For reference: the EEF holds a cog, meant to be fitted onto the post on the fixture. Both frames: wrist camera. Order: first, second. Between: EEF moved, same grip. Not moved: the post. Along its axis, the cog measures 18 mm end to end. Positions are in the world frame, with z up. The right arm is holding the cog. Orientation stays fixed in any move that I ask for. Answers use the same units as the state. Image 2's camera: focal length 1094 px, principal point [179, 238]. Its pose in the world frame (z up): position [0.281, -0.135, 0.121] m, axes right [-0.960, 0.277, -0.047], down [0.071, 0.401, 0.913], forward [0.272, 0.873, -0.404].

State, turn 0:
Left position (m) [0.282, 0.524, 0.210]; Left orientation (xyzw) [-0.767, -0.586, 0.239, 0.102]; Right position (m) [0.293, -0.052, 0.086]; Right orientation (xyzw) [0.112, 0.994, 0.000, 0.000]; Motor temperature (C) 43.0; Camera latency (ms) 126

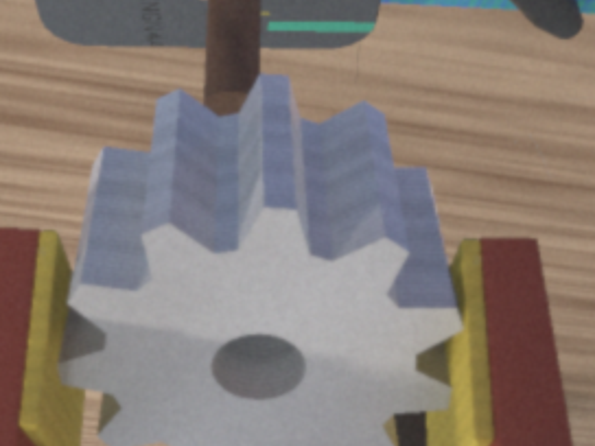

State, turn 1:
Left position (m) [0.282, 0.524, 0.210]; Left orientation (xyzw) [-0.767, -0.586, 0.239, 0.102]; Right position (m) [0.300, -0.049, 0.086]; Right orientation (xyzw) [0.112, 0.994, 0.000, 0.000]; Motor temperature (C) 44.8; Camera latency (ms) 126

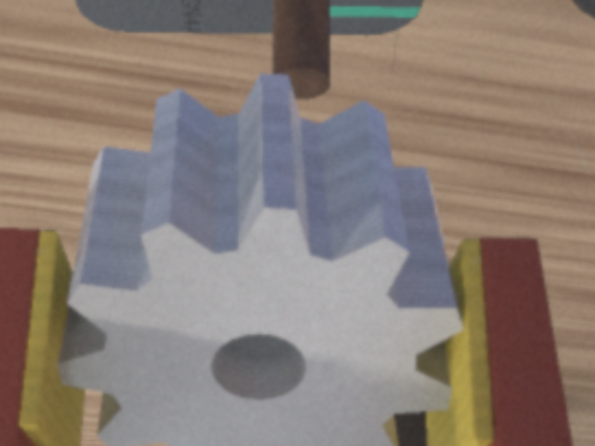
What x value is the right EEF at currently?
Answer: 0.300
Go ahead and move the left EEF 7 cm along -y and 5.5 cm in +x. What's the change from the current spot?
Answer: [0.055, -0.070, 0.000]
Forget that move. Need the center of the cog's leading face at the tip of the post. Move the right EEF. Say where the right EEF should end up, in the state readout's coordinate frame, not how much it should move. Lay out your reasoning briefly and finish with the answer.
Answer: Now at [0.300, -0.049, 0.086]
Move by [-0.004, 0.002, -0.016]
x: 0.300 - 0.004 = 0.296
y: -0.049 + 0.002 = -0.047
z: 0.086 - 0.016 = 0.070
Answer: [0.296, -0.047, 0.070]
